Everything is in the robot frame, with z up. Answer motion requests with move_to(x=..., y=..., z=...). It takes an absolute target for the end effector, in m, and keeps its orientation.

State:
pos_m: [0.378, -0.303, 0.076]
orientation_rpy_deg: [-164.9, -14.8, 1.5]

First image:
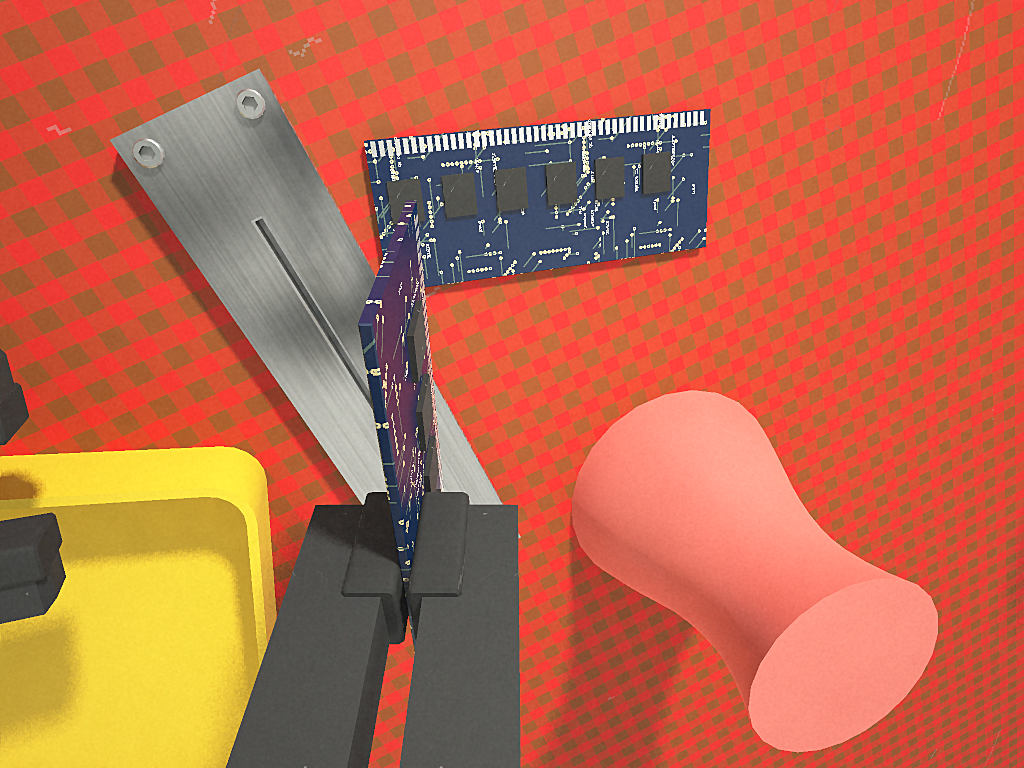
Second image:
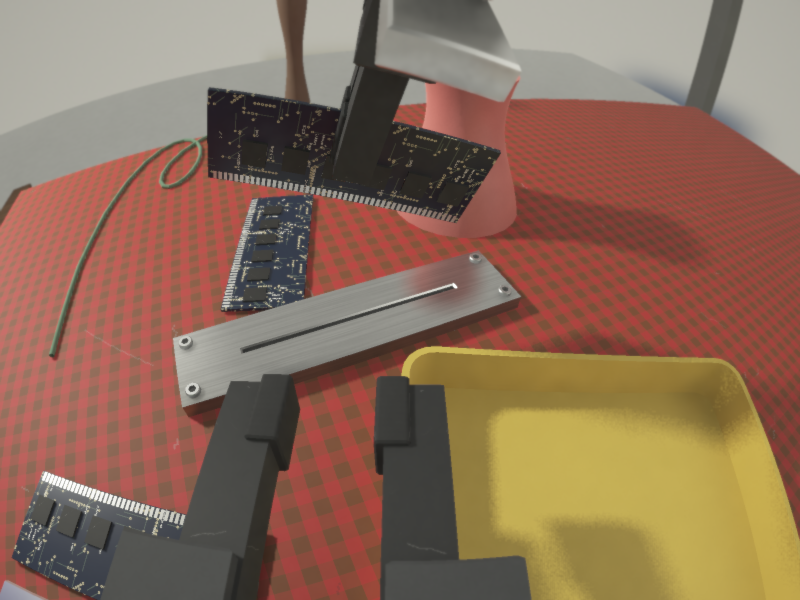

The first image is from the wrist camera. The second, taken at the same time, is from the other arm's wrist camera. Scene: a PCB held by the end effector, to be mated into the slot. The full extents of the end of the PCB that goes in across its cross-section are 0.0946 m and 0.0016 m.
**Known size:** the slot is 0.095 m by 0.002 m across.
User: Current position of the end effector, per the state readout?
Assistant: [0.378, -0.303, 0.076]
